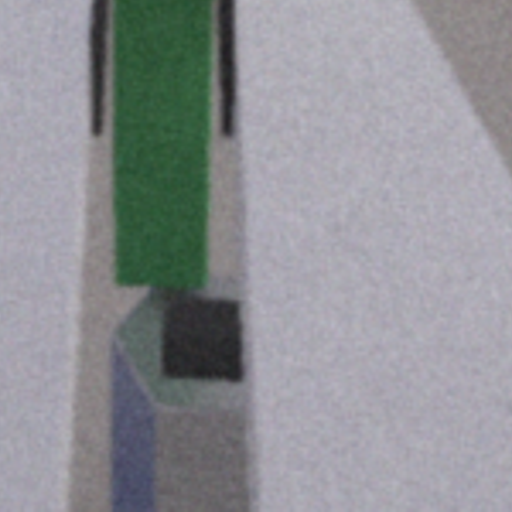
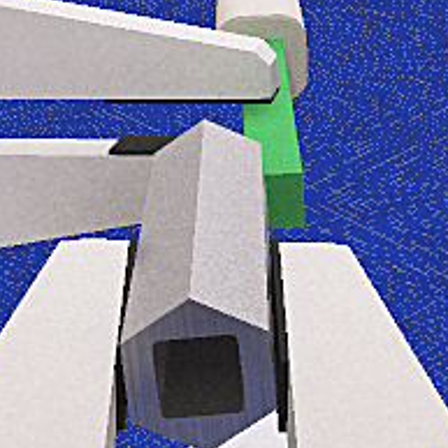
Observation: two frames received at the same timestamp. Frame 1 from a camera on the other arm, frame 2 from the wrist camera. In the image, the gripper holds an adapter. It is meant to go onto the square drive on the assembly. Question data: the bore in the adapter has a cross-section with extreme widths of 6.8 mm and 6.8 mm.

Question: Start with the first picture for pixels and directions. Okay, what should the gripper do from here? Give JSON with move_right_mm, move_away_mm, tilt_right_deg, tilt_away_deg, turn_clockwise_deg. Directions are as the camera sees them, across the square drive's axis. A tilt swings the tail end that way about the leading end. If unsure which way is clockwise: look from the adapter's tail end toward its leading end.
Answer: {"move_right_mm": -3.5, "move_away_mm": 6.8, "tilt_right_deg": 0, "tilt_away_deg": 1, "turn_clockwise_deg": 3}
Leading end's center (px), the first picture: (211,338)
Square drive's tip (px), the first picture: (160,250)
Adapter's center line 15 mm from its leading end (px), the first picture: (207,486)
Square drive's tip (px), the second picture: (275,201)
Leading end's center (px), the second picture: (210,177)
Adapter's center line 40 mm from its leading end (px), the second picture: (201,329)
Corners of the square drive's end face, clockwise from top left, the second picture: (245,175), (303,172), (305,227), (247,230)
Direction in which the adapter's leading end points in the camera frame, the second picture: [0.02, -0.26, 0.96]
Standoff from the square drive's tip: 0.6 mm
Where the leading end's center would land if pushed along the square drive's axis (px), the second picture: (210,175)
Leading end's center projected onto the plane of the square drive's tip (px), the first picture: (211,332)
